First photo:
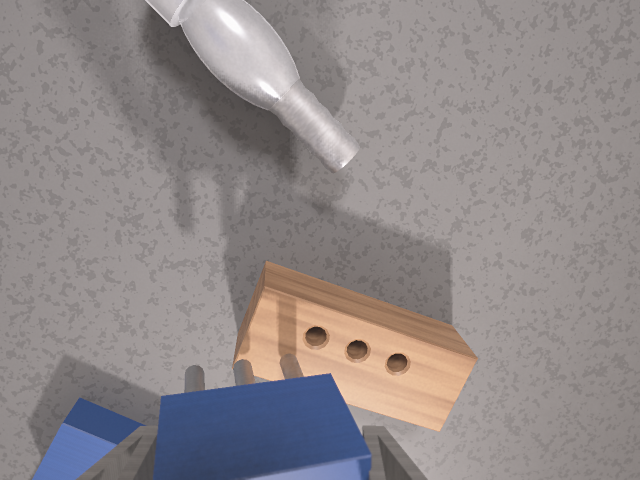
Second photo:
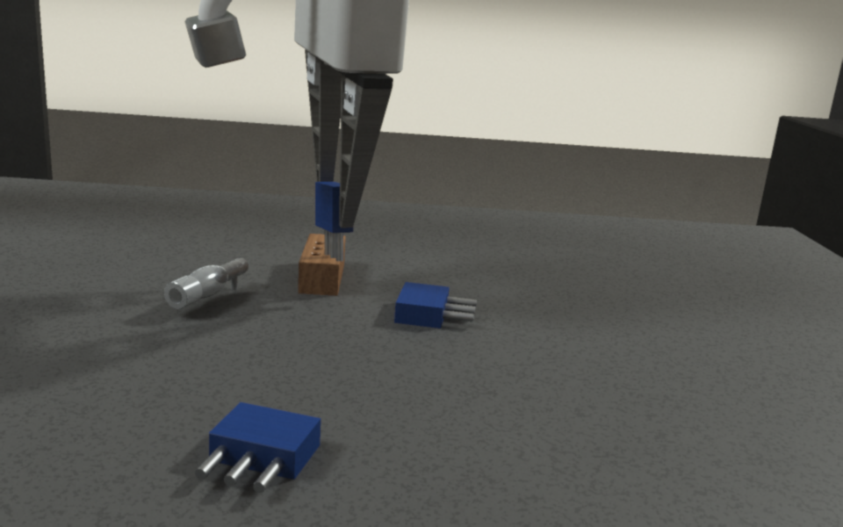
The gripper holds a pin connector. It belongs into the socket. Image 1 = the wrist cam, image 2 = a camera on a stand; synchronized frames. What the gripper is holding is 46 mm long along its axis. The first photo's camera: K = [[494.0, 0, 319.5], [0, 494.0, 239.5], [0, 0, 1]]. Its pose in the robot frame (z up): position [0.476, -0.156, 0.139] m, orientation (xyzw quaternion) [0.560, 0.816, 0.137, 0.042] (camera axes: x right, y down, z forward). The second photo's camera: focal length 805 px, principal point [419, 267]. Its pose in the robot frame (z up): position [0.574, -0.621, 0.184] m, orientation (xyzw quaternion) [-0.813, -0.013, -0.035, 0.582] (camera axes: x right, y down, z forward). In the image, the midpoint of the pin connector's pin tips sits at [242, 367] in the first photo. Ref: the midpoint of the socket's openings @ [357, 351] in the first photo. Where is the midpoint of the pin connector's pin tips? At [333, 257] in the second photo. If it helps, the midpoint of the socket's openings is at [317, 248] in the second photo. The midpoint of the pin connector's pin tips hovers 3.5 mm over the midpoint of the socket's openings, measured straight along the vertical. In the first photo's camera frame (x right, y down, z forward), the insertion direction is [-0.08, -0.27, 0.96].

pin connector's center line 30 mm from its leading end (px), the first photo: [257, 444]
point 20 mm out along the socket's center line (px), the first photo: [371, 393]
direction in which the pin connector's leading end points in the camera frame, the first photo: [-0.24, -0.27, 0.93]
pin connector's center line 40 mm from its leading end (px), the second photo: [333, 193]
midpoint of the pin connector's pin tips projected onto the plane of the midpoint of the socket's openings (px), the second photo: [333, 262]
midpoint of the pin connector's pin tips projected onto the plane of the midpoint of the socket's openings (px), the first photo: [243, 360]

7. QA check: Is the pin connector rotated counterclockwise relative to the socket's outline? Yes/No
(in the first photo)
Yes

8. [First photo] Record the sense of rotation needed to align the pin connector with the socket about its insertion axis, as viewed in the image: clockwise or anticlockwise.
clockwise

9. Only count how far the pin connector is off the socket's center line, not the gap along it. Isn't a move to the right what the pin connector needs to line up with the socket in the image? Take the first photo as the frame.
Yes

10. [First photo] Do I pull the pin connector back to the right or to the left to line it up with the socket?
right

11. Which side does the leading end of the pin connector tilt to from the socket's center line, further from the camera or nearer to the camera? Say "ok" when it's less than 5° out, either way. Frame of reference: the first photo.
ok
